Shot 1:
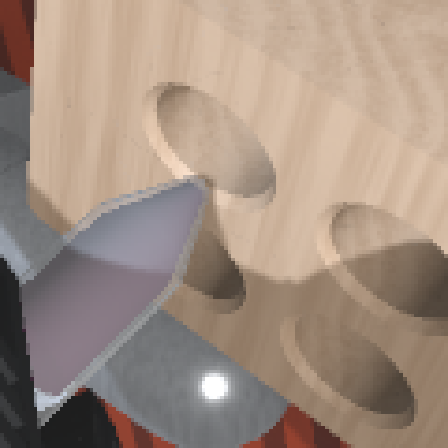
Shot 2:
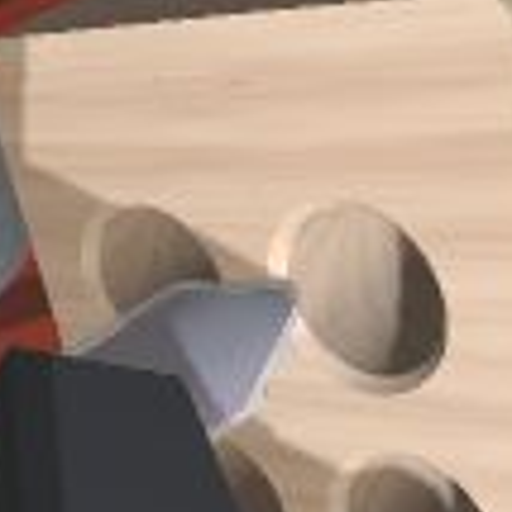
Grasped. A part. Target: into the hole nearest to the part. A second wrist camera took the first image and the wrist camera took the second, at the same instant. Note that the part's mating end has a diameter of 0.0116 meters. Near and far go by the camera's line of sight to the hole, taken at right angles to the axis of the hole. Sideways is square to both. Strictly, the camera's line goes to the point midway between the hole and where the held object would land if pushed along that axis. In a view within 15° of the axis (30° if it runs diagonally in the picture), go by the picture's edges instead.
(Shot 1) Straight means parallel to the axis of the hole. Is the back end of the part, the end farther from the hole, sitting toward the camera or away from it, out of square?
Toward the camera
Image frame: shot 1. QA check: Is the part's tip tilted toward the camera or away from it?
The tip is tilted 2° away from the camera.
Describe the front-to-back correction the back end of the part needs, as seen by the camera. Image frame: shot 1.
Leaning away from the camera
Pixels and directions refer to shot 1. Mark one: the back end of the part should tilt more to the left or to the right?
right
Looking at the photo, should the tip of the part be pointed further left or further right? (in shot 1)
It should be pointed further left.
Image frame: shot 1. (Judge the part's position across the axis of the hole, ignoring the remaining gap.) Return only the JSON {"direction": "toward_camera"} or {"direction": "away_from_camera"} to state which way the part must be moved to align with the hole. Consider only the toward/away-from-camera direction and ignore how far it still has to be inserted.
{"direction": "toward_camera"}
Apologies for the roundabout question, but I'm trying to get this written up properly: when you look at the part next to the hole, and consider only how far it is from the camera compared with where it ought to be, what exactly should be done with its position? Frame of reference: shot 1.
Move it closer to the camera
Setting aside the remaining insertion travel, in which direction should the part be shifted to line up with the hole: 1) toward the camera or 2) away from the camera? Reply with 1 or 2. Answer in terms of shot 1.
1
